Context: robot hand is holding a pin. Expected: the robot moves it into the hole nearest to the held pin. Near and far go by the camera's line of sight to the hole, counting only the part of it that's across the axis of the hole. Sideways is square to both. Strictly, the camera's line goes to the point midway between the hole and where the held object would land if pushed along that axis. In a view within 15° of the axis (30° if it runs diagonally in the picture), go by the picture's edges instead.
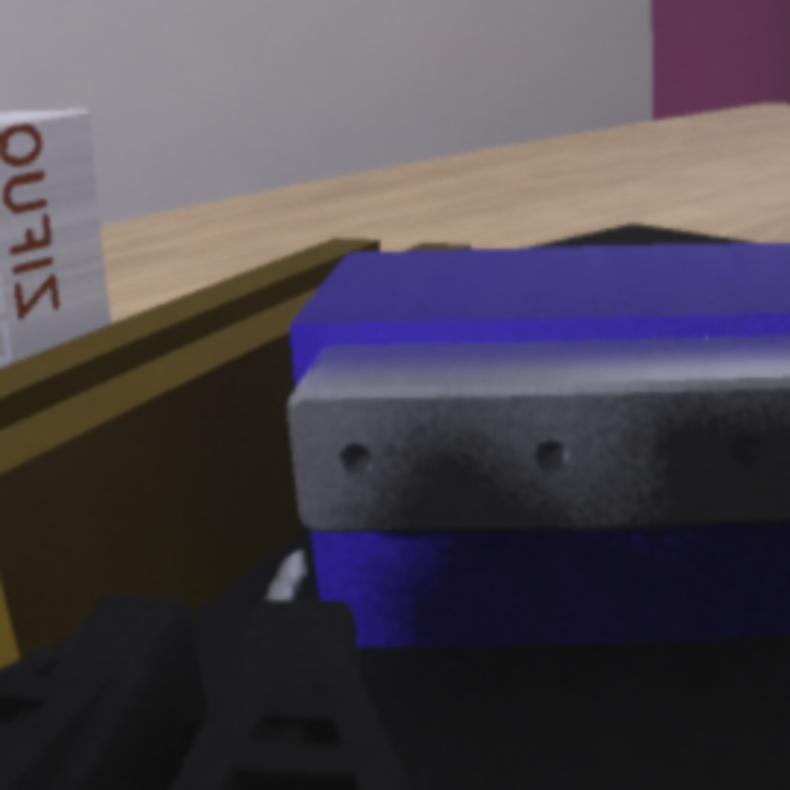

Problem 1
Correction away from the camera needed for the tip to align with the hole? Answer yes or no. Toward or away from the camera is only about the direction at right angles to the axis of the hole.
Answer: Yes
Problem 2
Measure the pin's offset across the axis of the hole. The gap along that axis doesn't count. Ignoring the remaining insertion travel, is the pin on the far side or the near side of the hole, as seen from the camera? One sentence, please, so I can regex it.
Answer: It is on the near side.
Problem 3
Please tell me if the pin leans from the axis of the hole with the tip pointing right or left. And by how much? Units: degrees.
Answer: 0°
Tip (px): (301, 551)
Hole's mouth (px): (355, 459)
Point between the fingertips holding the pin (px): (238, 690)
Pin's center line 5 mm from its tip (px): (289, 579)
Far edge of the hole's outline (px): (349, 472)
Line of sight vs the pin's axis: 30°
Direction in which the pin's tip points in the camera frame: [-0.02, -0.26, 0.97]
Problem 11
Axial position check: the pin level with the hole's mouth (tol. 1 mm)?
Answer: No
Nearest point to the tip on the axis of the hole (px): (299, 595)
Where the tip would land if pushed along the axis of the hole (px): (358, 422)
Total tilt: 0°
